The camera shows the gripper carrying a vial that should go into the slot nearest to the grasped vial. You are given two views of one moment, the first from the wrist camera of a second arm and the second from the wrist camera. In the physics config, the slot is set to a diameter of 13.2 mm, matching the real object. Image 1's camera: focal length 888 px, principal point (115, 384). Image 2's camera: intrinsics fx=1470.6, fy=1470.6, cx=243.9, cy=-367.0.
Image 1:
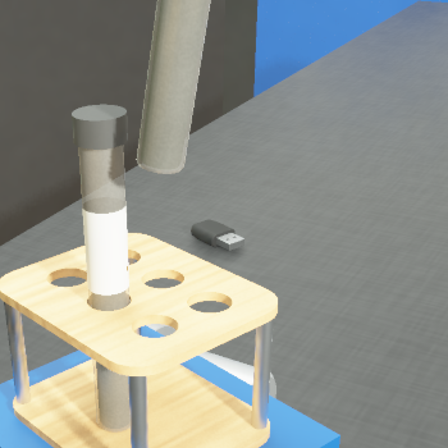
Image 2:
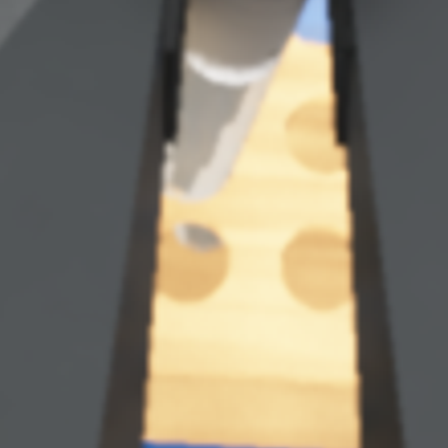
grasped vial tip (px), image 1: (159, 166)
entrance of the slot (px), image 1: (155, 326)
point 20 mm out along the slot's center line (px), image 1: (153, 260)
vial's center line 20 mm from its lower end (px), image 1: (171, 84)
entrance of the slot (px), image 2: (188, 258)
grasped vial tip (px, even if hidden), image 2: (189, 156)
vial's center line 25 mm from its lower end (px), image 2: (209, 97)
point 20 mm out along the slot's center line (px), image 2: (184, 214)
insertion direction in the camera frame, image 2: [0.00, 0.65, 0.76]
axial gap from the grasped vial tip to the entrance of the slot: 46 mm
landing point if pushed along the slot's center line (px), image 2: (198, 268)
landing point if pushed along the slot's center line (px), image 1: (162, 325)
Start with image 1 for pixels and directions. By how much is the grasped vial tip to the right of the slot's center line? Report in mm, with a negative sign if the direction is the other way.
2
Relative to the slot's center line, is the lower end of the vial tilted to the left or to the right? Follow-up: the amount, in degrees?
9 degrees left
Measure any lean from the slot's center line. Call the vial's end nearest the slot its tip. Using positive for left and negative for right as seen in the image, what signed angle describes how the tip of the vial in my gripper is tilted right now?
9°
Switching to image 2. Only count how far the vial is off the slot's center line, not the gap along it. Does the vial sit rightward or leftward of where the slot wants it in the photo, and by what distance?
Rightward, 1 mm
